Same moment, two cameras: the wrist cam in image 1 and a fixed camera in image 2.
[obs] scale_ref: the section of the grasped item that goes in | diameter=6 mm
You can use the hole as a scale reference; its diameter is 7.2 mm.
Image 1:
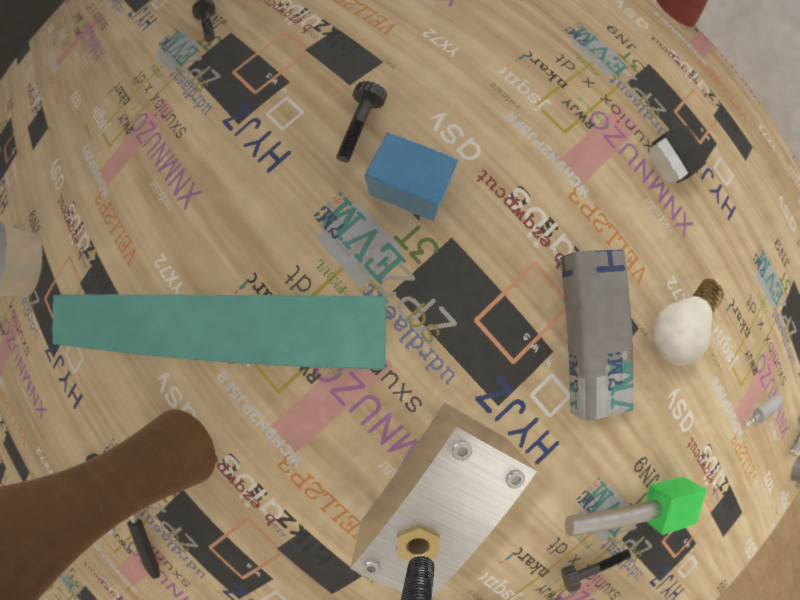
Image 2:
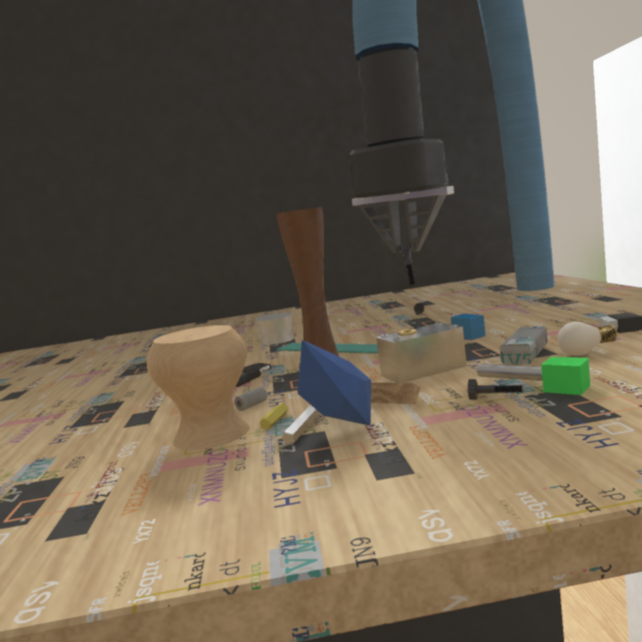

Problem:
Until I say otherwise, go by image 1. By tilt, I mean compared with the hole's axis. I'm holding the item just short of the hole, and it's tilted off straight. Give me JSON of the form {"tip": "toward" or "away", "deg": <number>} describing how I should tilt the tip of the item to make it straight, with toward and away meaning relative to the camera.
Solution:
{"tip": "toward", "deg": 5}
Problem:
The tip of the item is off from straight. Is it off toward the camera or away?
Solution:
away
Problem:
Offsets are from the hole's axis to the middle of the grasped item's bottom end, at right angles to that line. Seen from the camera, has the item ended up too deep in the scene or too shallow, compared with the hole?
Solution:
Too shallow
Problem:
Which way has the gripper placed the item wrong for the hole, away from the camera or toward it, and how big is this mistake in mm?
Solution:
Toward the camera, 20.3 mm.
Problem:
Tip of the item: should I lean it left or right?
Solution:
Left.
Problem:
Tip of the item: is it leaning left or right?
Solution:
Right.
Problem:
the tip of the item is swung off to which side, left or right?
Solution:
right
